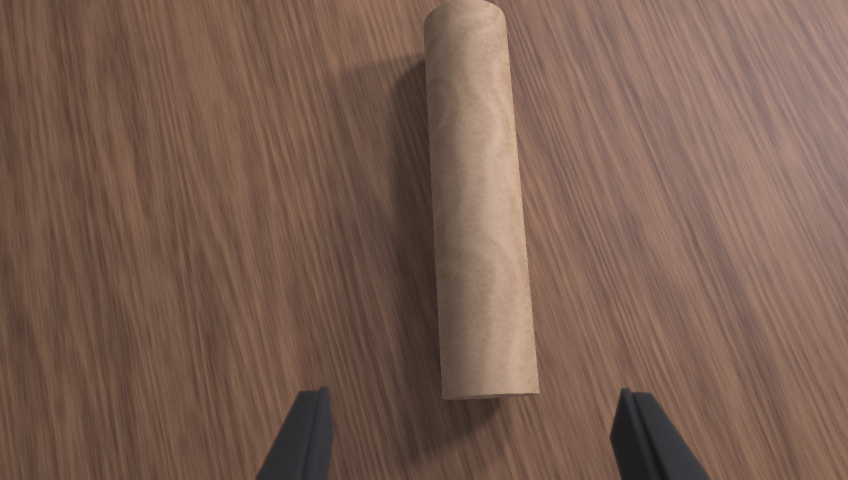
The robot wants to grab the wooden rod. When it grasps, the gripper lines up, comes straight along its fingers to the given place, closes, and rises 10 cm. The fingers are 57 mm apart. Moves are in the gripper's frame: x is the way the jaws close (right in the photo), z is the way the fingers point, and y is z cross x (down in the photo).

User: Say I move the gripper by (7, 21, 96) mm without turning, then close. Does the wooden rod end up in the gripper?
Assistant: No

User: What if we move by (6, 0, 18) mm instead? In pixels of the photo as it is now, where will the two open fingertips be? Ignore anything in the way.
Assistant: (367, 348) and (622, 350)
